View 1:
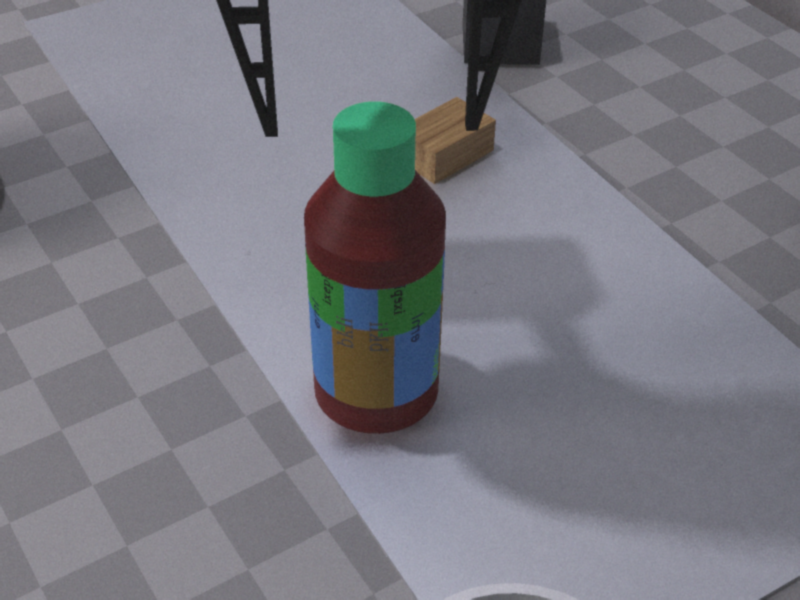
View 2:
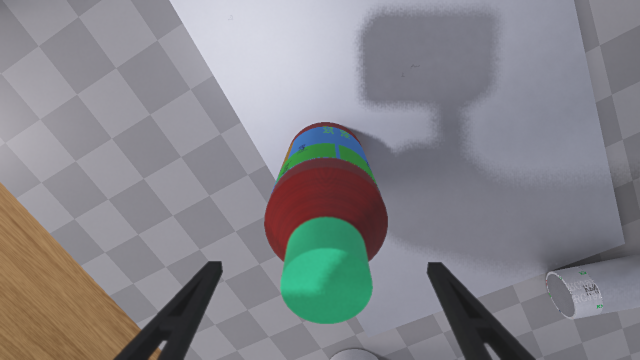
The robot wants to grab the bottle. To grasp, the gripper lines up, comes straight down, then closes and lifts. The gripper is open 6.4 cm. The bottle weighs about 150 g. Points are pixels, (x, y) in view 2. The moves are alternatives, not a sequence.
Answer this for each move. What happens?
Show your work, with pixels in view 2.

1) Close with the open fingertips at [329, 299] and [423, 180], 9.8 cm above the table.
Way in: clear.
The fingers overlap it by 0.7 cm from their tips.
They meet a corner or a slope.
That's too steep for friction to hold.
Answer: It slips out as the fingers close.

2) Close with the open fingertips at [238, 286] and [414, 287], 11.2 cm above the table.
Way in: clear.
The fingers overlap it by 1.7 cm from their tips.
They meet a corner or a slope.
That's too steep for friction to hold.
Answer: It slips out as the fingers close.
